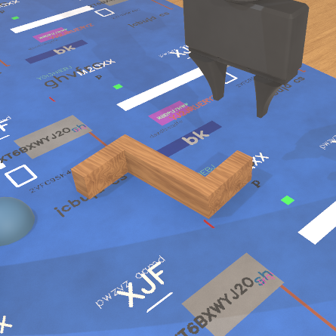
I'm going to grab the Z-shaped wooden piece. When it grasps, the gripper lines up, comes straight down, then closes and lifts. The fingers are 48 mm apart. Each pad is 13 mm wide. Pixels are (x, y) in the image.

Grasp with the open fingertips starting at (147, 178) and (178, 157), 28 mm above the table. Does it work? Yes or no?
Yes
